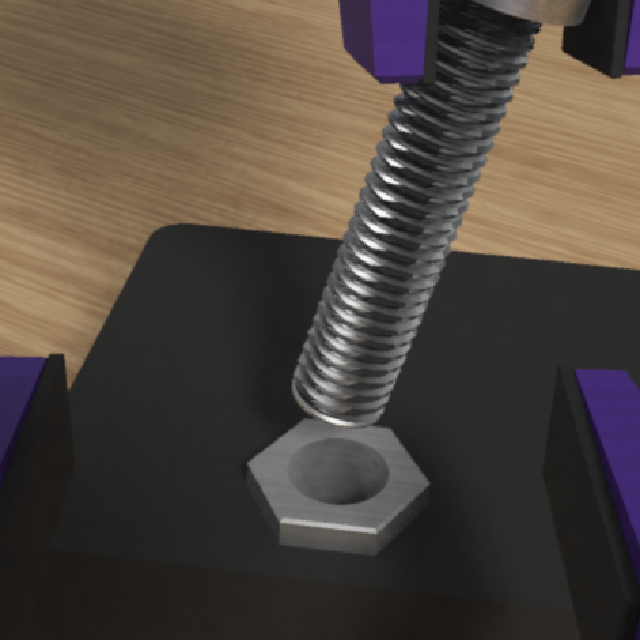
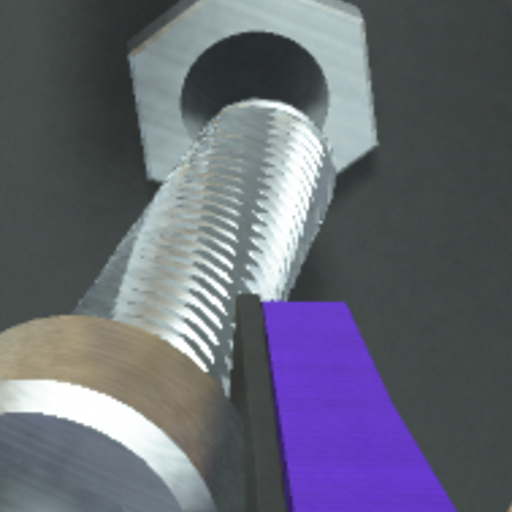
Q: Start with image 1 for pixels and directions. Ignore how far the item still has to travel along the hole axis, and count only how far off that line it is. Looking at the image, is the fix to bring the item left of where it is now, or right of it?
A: The fix is to bring it right.

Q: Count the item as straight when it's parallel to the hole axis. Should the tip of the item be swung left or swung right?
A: It should be swung right.

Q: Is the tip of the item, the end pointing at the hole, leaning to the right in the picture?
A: No

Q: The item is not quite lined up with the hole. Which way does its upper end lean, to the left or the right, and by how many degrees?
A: To the right, 14.9°

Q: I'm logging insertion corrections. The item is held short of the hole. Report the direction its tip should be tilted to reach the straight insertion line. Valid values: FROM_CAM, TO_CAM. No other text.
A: FROM_CAM

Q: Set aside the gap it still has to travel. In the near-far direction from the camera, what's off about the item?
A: It's too far from the camera.
